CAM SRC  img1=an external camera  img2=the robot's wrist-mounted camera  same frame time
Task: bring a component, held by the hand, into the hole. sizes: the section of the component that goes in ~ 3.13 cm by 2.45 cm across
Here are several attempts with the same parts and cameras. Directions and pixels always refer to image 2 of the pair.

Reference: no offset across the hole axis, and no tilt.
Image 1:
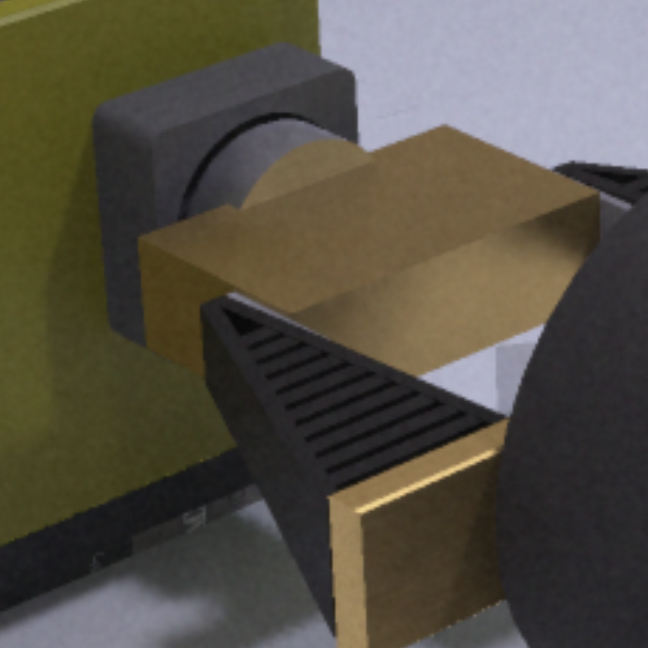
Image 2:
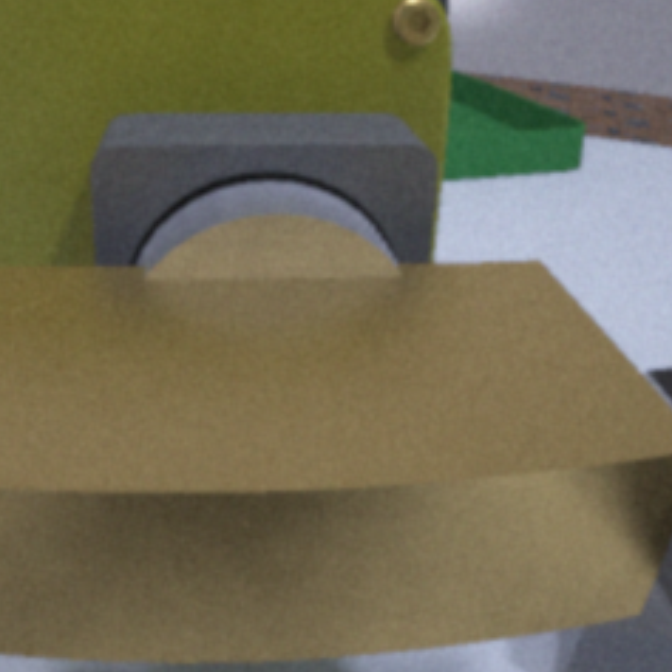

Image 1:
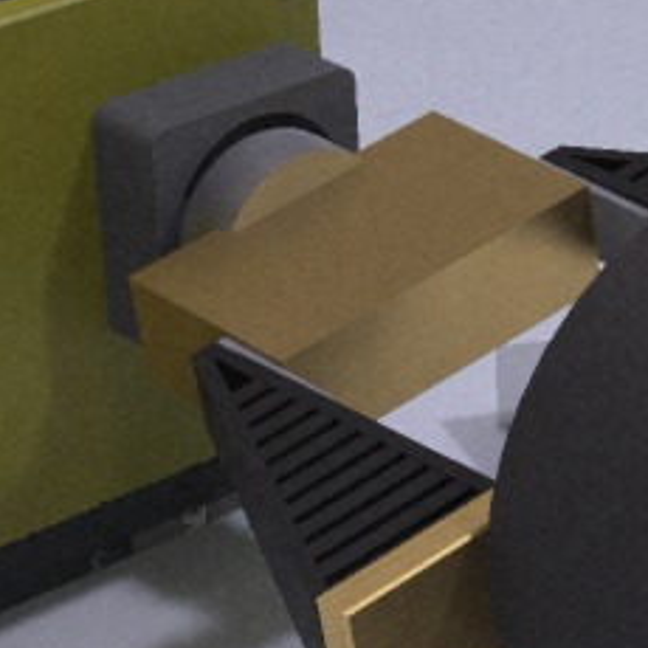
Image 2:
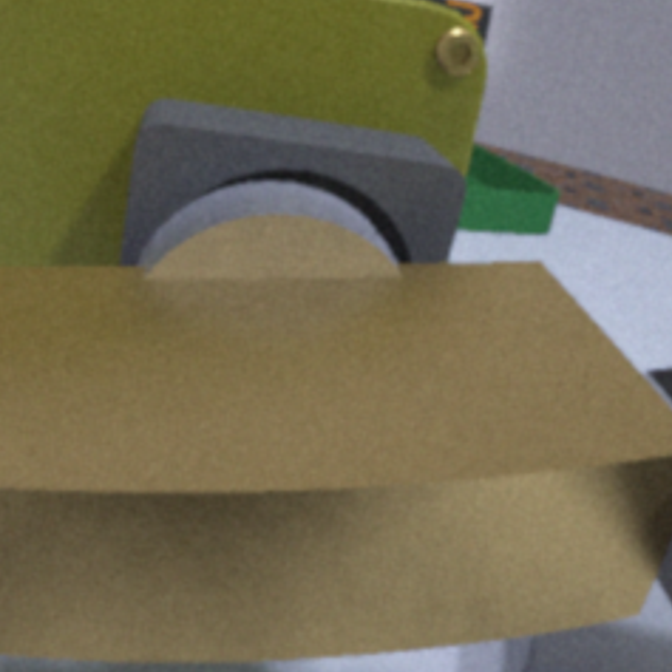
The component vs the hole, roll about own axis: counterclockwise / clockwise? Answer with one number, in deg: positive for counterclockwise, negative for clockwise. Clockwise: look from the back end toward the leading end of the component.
9

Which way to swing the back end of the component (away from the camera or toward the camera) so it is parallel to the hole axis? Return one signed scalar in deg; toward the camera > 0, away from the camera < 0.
1

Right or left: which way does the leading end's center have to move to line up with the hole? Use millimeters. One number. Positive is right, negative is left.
2.0
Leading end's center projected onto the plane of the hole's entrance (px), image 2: (262,300)
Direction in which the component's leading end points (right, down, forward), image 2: [-0.02, -0.32, 0.95]

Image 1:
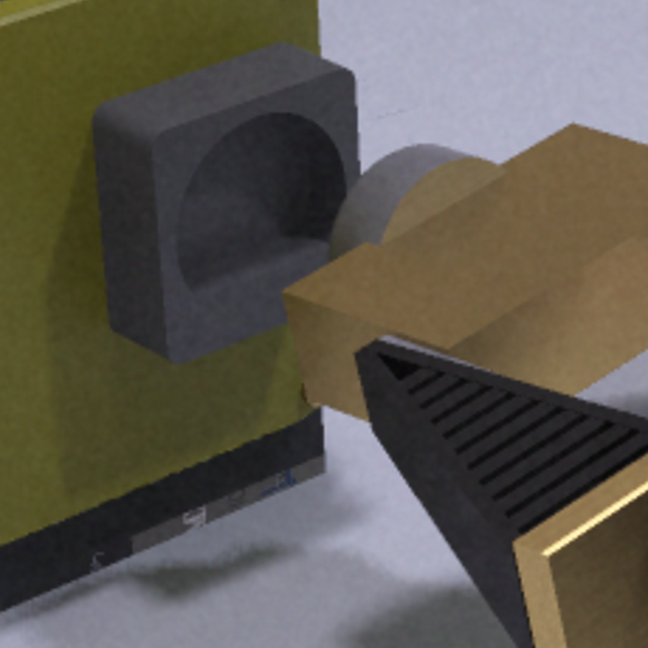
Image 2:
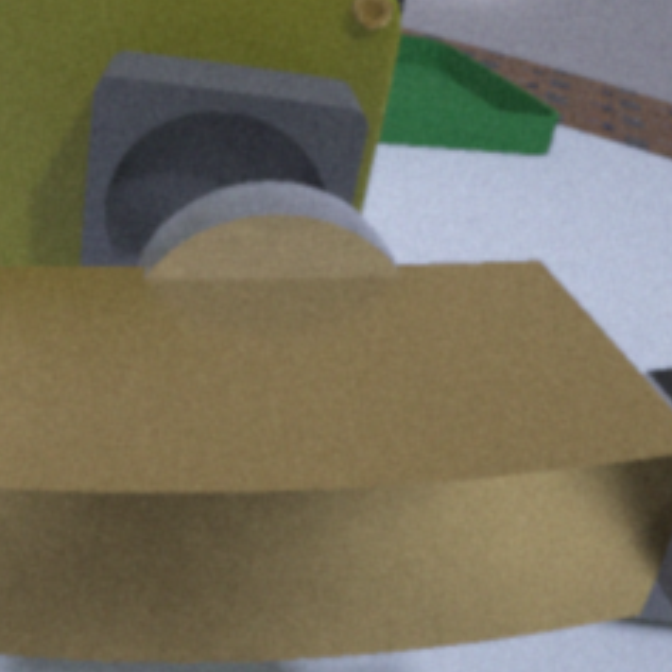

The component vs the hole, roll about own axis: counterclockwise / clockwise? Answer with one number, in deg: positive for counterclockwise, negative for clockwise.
8

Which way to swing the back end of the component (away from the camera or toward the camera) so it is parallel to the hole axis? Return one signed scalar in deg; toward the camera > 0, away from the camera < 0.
-5

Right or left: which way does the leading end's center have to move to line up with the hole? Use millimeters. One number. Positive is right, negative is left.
-6.0
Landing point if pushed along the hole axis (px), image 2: (257,210)
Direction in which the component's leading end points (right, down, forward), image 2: [-0.02, -0.32, 0.95]

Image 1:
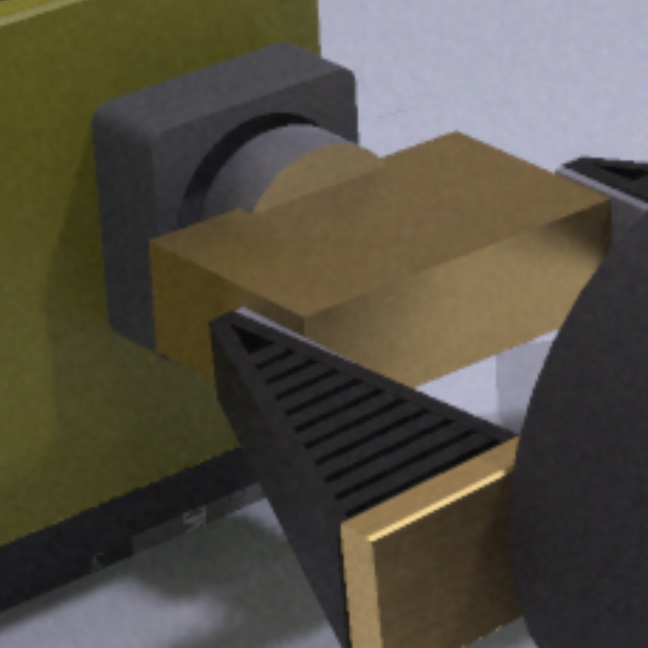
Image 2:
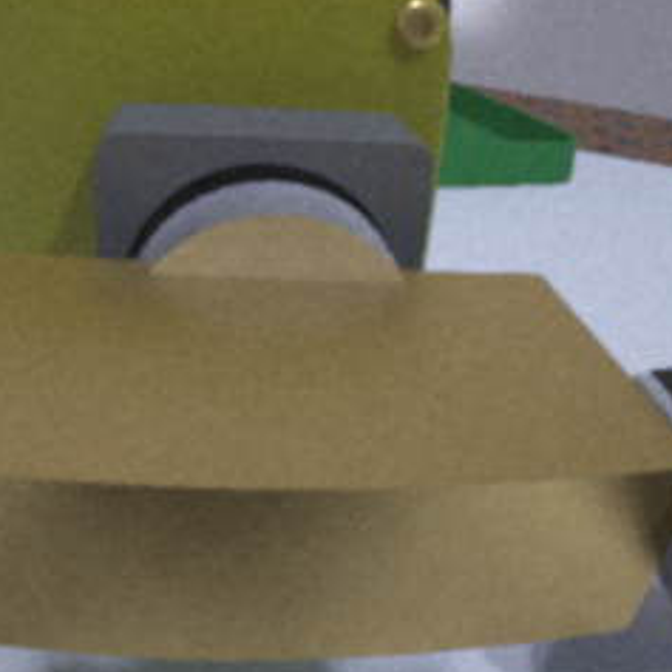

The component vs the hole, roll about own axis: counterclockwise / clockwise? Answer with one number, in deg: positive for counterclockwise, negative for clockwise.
-1

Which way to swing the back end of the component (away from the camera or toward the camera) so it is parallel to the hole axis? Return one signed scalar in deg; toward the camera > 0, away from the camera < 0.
0

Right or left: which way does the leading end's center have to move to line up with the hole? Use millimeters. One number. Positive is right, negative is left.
-0.3
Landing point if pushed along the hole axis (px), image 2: (262,297)
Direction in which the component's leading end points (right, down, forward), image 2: [-0.02, -0.32, 0.95]

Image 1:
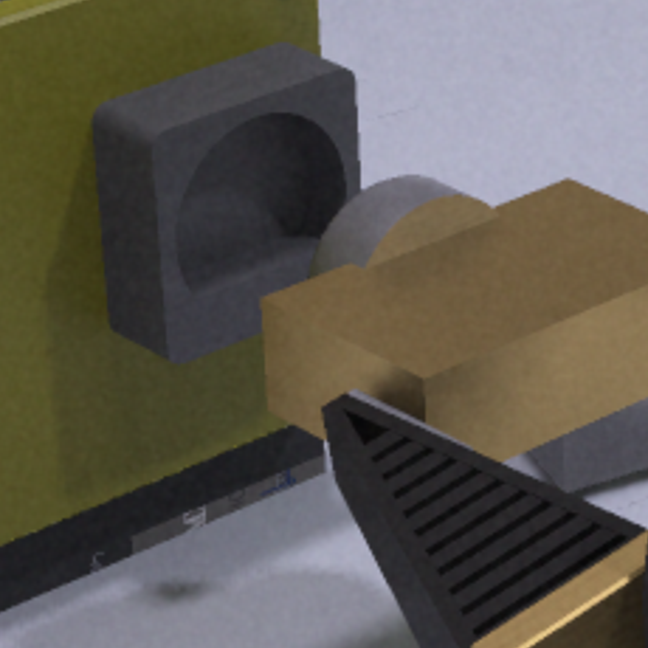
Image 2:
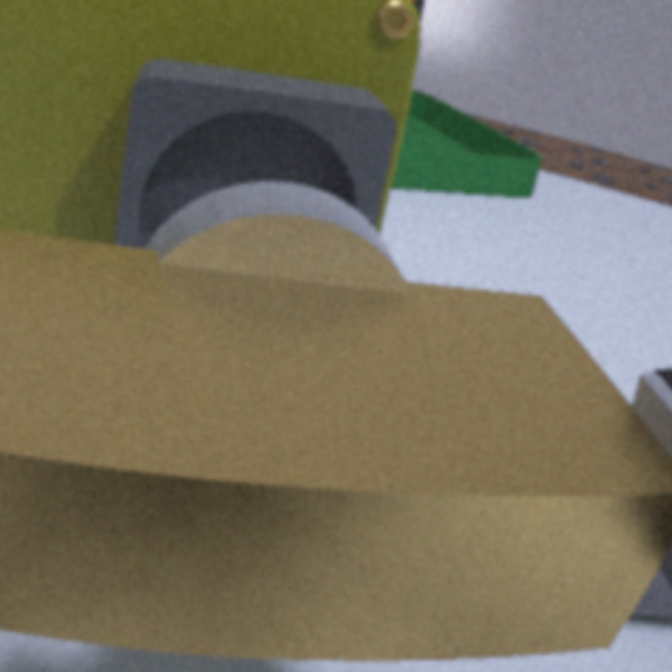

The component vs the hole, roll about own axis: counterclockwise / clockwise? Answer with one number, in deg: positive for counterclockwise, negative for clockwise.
0

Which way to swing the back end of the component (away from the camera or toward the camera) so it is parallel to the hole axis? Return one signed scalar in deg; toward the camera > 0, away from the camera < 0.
0

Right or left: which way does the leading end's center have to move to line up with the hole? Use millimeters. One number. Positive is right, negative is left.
-0.1
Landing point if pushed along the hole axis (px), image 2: (249,219)
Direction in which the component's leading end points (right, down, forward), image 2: [-0.02, -0.32, 0.95]

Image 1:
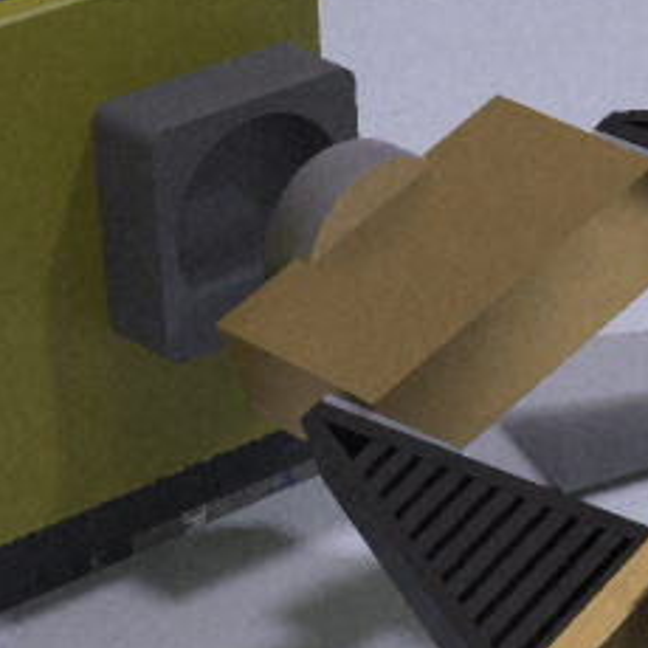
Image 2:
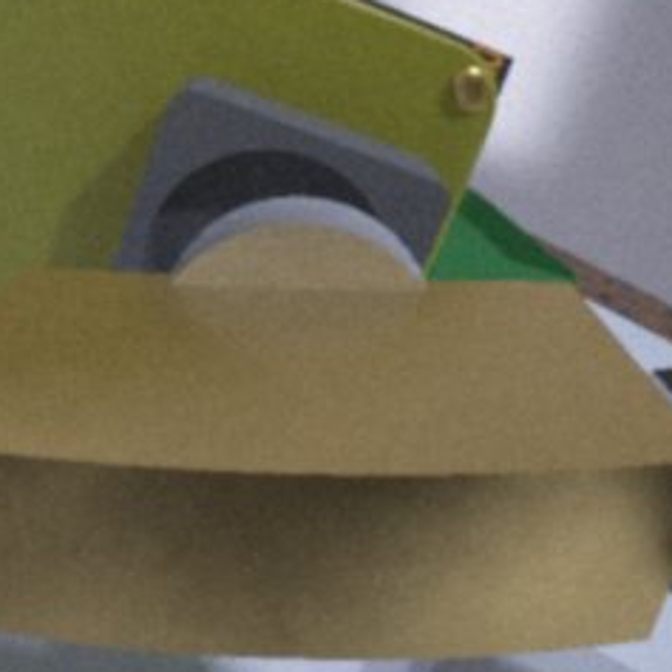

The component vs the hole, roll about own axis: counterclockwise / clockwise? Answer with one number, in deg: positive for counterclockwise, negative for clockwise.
20

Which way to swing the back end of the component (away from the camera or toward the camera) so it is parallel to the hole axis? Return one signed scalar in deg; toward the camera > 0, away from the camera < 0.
0

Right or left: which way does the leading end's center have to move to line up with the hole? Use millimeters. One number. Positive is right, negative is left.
-3.8
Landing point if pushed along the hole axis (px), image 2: (294,281)
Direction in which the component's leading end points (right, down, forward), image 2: [0.09, -0.26, 0.96]
